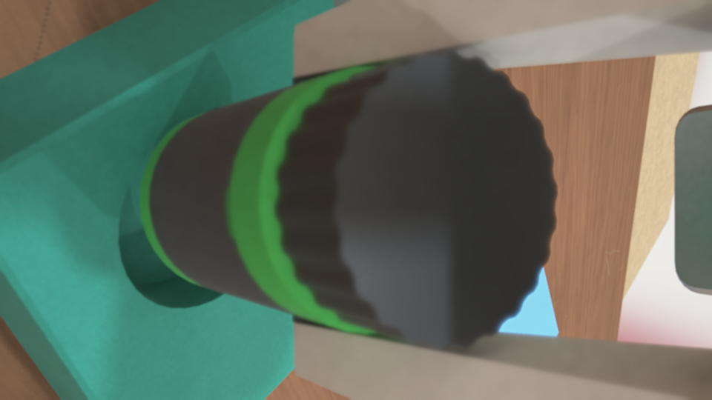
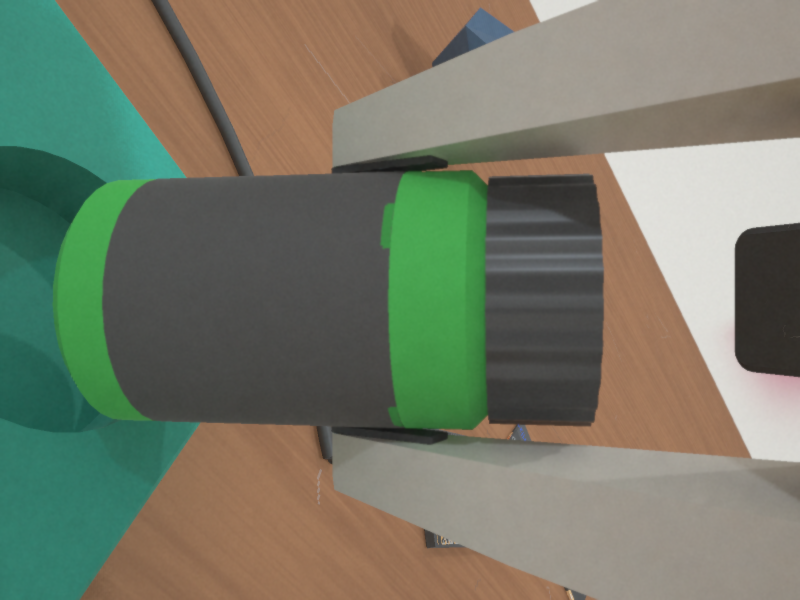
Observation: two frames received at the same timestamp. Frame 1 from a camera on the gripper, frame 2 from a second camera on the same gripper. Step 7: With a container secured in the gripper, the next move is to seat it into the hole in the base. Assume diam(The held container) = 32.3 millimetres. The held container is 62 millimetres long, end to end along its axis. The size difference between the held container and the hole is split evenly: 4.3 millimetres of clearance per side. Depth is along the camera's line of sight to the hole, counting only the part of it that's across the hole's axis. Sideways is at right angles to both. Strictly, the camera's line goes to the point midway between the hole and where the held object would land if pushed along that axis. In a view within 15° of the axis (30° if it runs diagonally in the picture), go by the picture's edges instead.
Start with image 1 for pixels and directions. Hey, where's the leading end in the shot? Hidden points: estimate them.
(226, 199)
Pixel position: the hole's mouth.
(212, 210)
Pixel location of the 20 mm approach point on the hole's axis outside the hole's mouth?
(286, 245)
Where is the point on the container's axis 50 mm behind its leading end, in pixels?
(388, 199)
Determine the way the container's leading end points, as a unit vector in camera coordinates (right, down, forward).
[-0.55, 0.00, 0.83]
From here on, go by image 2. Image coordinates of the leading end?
(119, 300)
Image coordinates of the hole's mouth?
(60, 285)
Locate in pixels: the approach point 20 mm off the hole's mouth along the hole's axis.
(156, 234)
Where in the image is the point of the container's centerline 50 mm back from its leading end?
(486, 300)
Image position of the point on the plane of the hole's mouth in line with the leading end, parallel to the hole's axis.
(89, 314)
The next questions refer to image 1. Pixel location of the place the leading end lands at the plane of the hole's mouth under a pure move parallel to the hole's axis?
(202, 189)
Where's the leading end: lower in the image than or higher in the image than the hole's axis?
Higher
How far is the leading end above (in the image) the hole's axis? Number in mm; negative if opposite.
+2.9
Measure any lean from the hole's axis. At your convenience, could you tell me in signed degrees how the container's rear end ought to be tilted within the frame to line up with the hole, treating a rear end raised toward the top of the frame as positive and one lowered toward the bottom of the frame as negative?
-8.9°
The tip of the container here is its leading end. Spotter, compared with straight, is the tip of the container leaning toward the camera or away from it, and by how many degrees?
Away from the camera, 25.8°
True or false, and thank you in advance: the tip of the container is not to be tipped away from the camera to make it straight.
True
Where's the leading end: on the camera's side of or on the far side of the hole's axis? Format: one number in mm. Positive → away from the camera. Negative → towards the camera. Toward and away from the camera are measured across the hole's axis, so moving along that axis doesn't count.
-4.8
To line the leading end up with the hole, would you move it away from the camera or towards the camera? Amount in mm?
Away, 4.8 mm
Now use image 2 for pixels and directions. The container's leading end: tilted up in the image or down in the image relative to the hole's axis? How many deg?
Up, 23.8°
